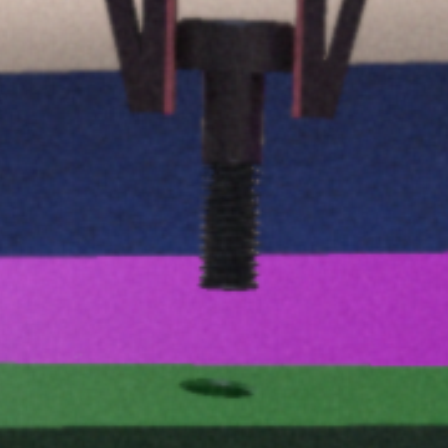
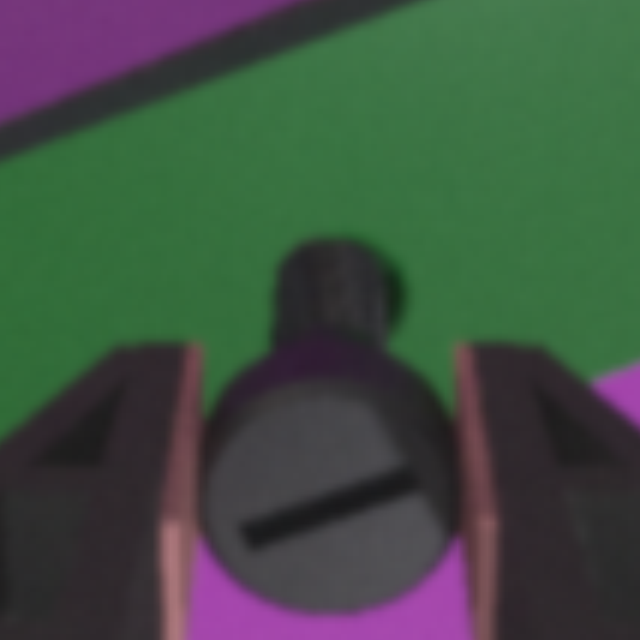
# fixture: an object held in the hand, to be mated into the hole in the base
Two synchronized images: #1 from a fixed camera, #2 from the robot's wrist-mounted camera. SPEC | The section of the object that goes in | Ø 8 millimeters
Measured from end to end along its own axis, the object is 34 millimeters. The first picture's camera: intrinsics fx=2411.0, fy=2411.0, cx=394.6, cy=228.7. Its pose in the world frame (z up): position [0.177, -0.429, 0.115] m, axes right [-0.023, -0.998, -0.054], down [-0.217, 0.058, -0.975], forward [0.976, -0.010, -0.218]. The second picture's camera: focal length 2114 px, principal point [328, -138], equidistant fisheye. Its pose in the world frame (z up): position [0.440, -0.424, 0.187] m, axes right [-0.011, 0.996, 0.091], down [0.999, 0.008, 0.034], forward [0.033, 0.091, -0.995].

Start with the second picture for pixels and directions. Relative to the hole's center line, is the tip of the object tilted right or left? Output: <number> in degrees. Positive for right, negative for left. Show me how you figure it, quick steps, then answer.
Tip at [329, 284]
30 mm back along its center line: [329, 476]
If it were straight, that would be at [293, 437]
The difference has a component of 43.1 px right
At about 17.59 px/mm, that's 43.1 / 17.59 = 2.5 mm
Its back end leans asin(2.5 / 30) = 5° that way, so its tip points left
So: -5
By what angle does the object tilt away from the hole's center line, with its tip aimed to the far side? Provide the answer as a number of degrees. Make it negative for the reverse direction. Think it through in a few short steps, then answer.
Tip at [329, 284]
30 mm back along its center line: [329, 476]
If it were straight, that would be at [293, 437]
The difference has a component of 32.0 px to the far side
At about 16.09 px/mm, that's 32.0 / 16.09 = 2.0 mm
Its back end leans asin(2.0 / 30) = 4° that way, so its tip points to the near side
So: -4
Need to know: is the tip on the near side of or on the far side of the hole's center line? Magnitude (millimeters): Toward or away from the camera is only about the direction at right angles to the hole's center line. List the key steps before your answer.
The second picture: tip at [329, 284], hole at [342, 295]
The first picture: tip at [228, 287], hole at [219, 388]
Let g be the gap along the axis, d the offset away from the second picture's camera, and s the offset to the right in the second picture
s ≈ -1.2 mm
In the second picture it looks -0.6 mm out along the axis: 0.3 g + 0.95 d + 0.01 s = -0.6
In the first picture it looks 12.7 mm out along the axis: 0.98 g + 0.21 d + 0.05 s = 12.7
Solving: g = 14.1 mm, d = -5.1 mm
So: Near side, 5.1 mm
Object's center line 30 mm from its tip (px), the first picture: [234, 50]
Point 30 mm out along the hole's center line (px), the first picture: [240, 159]
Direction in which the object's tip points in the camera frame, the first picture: [-0.03, 1.00, 0.07]
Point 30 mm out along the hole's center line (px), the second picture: [314, 433]
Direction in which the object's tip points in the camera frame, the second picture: [0.00, -0.18, 0.98]
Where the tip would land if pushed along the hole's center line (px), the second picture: [341, 230]
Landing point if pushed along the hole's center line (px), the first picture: [218, 397]
